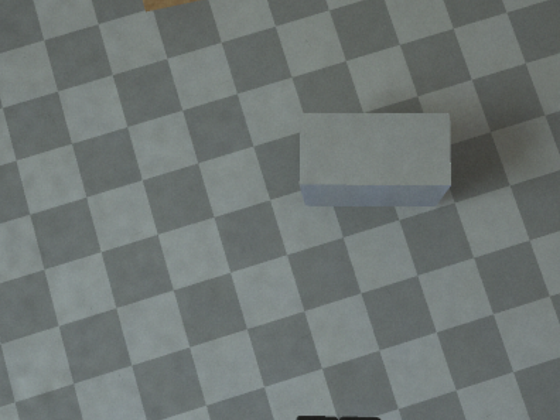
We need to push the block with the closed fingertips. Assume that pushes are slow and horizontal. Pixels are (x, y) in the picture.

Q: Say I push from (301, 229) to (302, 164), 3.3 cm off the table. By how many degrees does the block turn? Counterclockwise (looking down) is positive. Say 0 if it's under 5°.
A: -16
